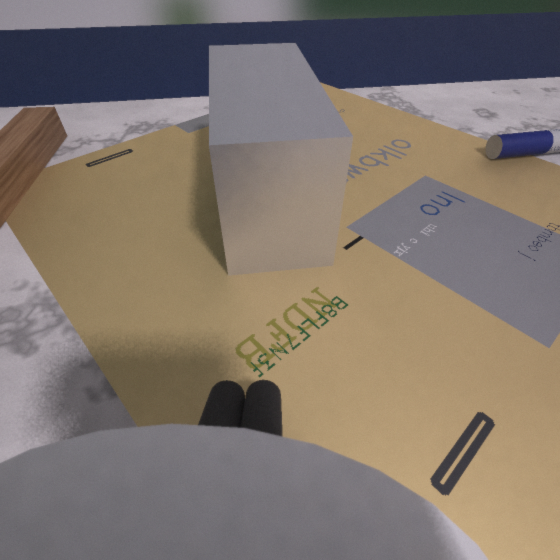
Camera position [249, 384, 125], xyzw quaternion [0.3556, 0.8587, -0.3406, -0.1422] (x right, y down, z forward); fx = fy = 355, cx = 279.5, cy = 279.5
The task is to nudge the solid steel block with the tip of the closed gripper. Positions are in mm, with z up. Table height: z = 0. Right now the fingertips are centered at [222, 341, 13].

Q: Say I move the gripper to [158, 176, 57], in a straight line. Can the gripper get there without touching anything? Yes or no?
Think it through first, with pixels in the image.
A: Path of the gripper's tip: [245, 402] to [129, 83]
Height above the table: 13 mm to 57 mm
Nothing is in the way.
Answer: Yes
